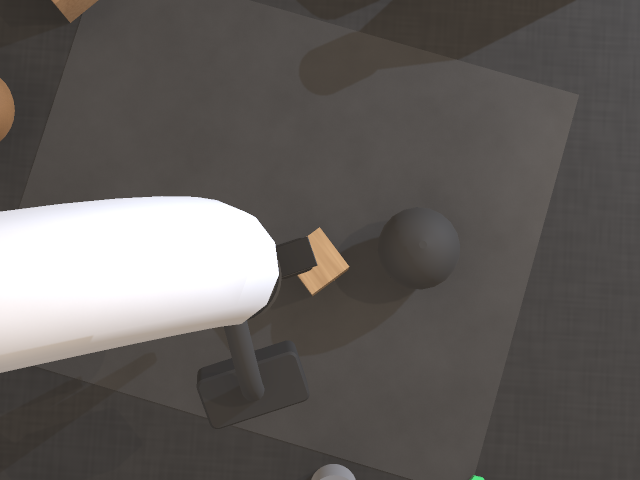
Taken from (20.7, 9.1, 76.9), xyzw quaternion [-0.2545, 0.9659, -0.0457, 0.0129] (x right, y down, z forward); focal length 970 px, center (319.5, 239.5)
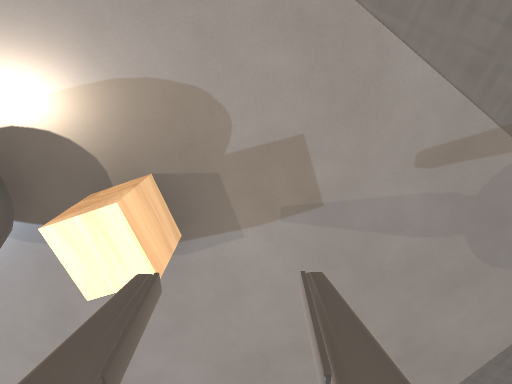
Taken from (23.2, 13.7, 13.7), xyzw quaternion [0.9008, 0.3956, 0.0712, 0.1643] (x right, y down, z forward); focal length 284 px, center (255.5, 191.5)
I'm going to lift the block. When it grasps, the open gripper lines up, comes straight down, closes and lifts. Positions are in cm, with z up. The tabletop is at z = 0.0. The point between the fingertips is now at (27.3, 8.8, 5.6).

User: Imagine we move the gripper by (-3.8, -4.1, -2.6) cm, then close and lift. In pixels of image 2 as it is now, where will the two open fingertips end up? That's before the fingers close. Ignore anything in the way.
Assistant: (51, 242) and (162, 241)

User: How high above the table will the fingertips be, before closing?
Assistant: 3.0 cm

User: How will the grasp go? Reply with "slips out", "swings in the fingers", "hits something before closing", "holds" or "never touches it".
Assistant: holds
